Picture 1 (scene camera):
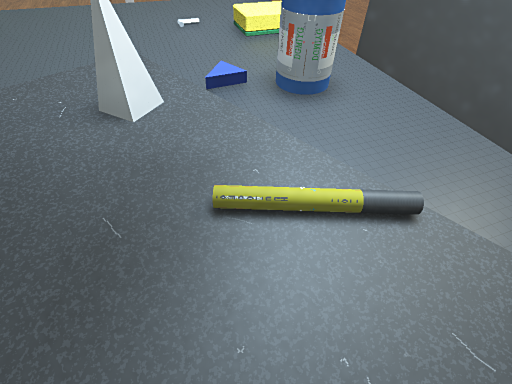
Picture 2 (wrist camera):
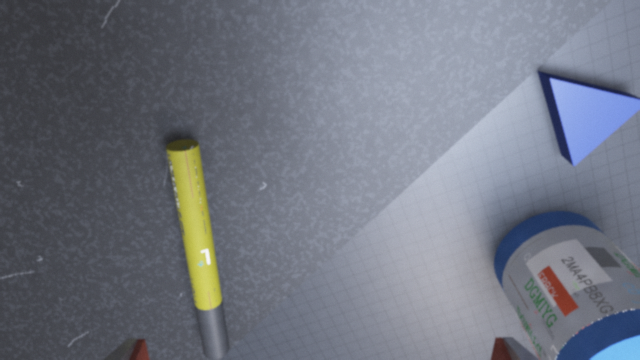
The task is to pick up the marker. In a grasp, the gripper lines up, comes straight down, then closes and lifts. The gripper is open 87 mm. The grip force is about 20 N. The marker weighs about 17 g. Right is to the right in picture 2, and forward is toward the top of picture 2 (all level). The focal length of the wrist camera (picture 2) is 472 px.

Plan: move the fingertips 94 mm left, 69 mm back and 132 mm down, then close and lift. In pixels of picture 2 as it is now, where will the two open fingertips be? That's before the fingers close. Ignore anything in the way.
[78, 260] and [231, 260]

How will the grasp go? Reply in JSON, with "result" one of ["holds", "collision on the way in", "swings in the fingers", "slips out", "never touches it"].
{"result": "holds"}
